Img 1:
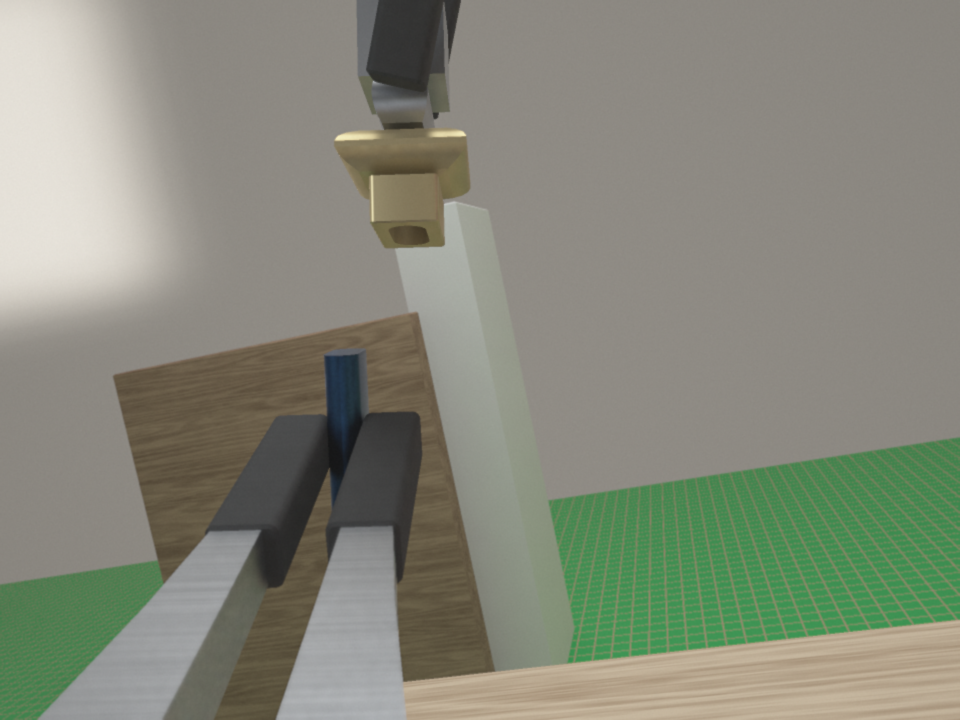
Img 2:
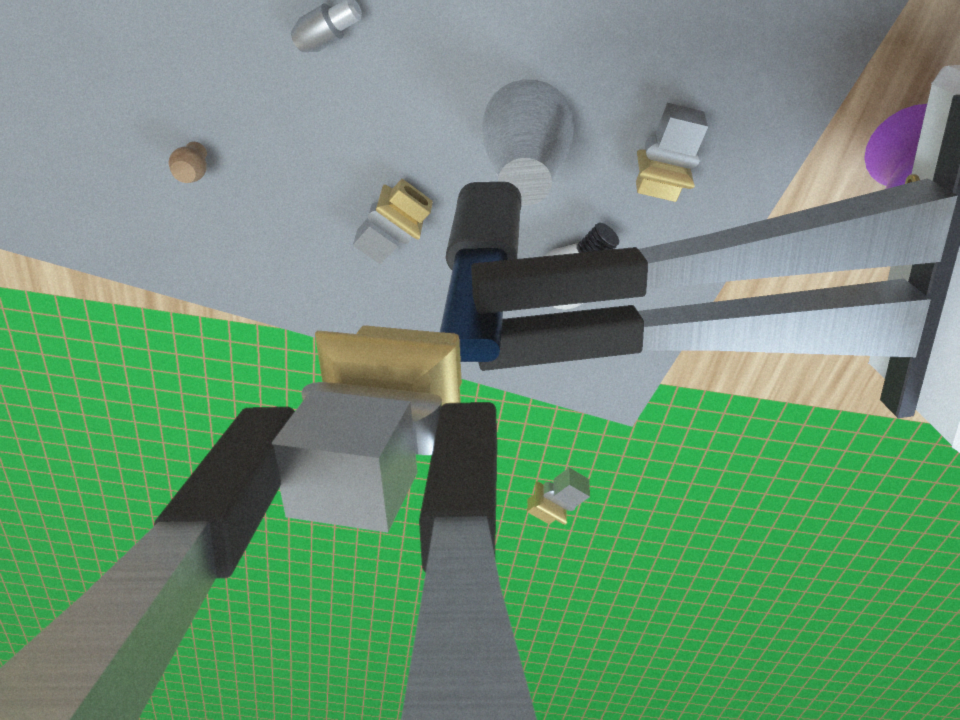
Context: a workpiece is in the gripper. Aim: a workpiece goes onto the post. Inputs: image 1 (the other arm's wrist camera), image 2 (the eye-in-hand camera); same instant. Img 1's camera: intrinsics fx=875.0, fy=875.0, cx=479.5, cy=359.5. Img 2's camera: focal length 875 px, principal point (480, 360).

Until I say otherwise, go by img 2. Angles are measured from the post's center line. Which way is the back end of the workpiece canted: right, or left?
It's canted left.
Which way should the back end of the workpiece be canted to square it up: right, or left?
It should be canted right.
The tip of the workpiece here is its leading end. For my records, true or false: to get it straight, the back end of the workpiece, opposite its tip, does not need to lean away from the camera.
True
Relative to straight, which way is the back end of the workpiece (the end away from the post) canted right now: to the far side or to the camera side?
Far side
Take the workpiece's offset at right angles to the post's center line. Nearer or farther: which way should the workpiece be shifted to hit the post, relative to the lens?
Farther
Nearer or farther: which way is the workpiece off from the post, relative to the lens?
Nearer
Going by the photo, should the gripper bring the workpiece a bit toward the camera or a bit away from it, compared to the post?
A bit away from the camera, 9.4 mm.
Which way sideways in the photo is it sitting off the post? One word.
left
